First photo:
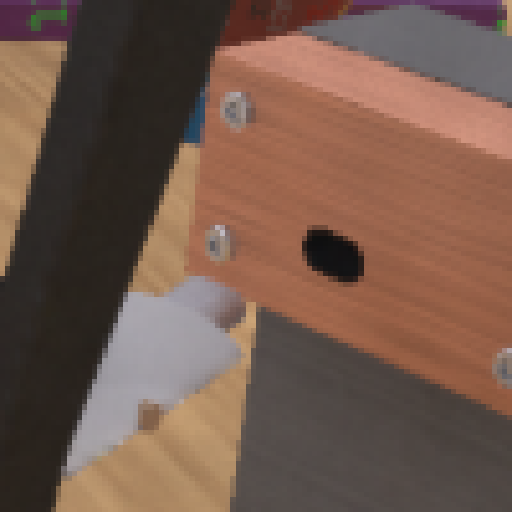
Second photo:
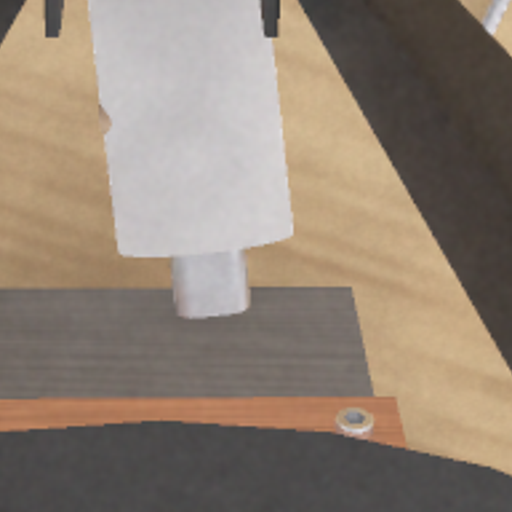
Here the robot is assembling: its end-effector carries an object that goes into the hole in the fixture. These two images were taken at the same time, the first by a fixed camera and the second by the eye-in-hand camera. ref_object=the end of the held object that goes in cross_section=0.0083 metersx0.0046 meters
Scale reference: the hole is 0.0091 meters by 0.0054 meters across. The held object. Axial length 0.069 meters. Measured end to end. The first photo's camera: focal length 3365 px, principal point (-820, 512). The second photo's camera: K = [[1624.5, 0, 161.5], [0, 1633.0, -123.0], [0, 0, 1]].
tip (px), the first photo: (216, 298)
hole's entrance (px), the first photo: (333, 255)
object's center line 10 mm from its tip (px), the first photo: (155, 339)
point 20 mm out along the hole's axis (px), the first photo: (199, 289)
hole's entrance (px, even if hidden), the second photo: (213, 451)
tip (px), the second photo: (213, 308)
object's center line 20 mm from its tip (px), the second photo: (192, 128)
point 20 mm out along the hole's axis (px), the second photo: (215, 296)
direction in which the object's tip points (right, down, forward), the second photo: [0.12, 0.99, 0.10]
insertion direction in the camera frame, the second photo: [0.00, 0.94, 0.34]
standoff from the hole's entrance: 17.4 mm
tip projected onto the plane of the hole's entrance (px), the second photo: (211, 441)
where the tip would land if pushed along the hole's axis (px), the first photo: (331, 269)
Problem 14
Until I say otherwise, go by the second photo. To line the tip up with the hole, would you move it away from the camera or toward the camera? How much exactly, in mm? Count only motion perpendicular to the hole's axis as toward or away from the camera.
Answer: toward, 1.6 mm
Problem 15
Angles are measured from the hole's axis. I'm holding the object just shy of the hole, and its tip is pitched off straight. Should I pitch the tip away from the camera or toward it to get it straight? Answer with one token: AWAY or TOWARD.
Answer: AWAY
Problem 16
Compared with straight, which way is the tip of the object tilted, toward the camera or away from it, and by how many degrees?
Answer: Toward the camera, 14°
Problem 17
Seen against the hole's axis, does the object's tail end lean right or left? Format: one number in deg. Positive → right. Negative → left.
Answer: -7
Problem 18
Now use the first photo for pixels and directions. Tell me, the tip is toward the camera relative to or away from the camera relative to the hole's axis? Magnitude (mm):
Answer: away, 0.7 mm
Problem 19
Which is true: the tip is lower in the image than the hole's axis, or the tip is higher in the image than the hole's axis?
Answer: lower
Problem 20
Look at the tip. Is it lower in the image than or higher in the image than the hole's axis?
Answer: lower
